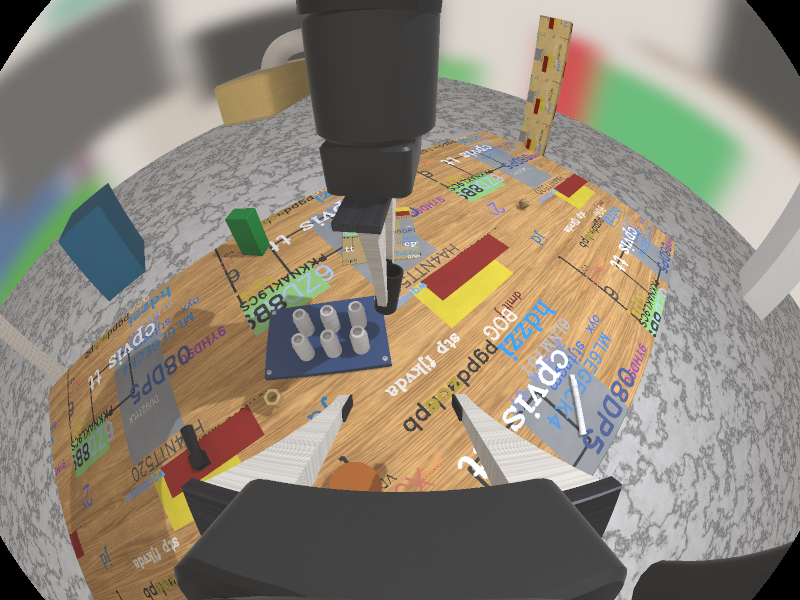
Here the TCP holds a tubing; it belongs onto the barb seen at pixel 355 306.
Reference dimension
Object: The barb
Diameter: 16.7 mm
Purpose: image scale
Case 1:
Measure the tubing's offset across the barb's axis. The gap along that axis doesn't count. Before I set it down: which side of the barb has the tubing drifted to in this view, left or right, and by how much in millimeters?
Right, 27.8 millimeters

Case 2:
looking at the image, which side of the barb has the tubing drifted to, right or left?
right

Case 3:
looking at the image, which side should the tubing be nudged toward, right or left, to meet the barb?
left

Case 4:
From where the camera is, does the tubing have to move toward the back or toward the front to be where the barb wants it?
back

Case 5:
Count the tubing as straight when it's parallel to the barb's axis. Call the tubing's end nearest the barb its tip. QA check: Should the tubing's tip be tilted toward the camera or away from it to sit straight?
The tip should be tilted 8° away from the camera.

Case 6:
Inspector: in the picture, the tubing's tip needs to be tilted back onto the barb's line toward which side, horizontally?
Right
